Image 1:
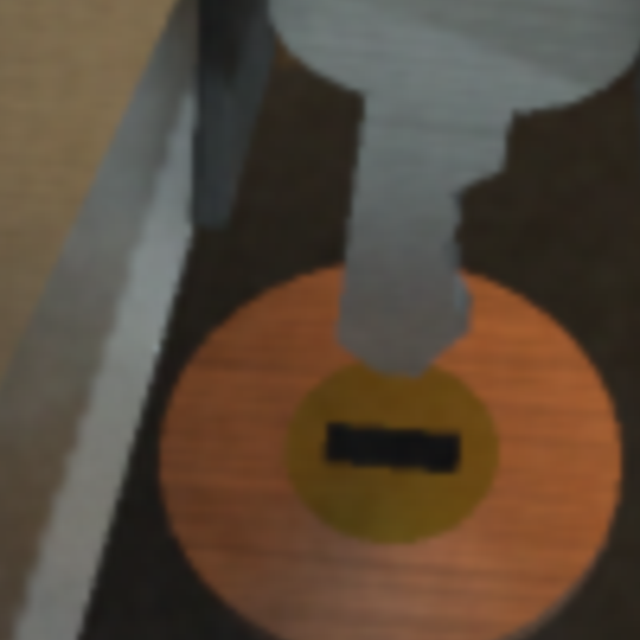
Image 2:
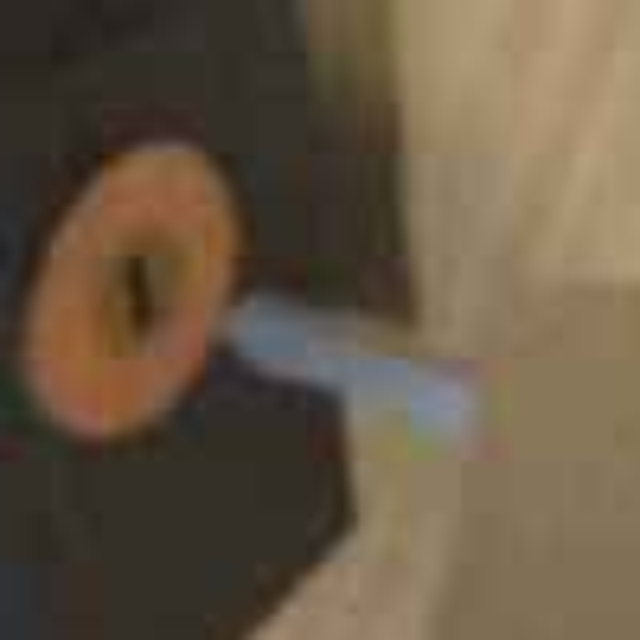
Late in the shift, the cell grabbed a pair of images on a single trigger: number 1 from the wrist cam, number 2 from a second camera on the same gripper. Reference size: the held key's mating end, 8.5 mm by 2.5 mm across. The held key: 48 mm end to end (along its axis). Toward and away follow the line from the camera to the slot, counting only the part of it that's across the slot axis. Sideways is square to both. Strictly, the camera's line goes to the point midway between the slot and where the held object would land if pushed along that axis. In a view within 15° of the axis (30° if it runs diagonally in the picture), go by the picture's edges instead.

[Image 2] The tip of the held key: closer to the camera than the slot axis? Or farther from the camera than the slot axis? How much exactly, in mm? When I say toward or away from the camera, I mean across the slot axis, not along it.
0 mm
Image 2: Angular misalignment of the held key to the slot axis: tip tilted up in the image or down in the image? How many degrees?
Up, 3 degrees
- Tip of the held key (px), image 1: [398, 357]
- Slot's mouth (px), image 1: [392, 448]
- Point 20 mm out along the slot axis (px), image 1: [404, 272]
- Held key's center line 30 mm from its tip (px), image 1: [448, 58]
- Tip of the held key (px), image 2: [227, 319]
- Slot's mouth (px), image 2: [139, 292]
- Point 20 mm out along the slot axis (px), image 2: [317, 354]
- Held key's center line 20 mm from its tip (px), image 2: [416, 389]
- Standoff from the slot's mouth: 10 mm
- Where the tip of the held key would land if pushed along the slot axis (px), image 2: [143, 289]
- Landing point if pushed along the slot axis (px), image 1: [393, 440]
